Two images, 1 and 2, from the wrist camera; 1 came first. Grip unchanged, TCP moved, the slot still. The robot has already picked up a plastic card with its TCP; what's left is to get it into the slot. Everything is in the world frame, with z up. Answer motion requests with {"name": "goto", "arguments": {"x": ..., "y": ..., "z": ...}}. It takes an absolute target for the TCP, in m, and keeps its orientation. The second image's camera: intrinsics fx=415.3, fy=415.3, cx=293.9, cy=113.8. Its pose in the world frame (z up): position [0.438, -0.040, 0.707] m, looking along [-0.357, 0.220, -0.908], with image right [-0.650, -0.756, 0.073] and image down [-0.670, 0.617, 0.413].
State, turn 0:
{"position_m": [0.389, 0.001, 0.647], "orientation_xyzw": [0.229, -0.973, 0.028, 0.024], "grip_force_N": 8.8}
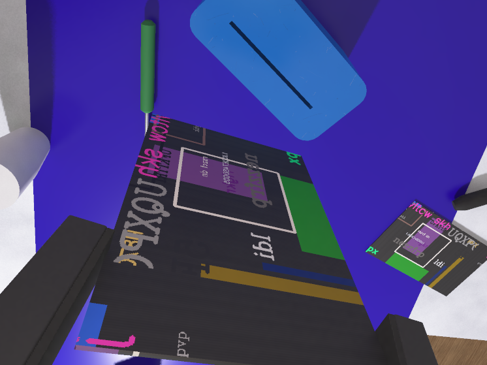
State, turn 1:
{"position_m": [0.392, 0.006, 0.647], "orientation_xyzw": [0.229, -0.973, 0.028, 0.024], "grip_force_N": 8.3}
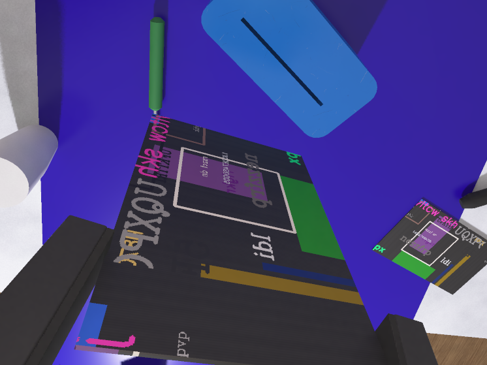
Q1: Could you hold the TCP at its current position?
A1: {"name": "goto", "arguments": {"x": 0.392, "y": 0.006, "z": 0.647}}
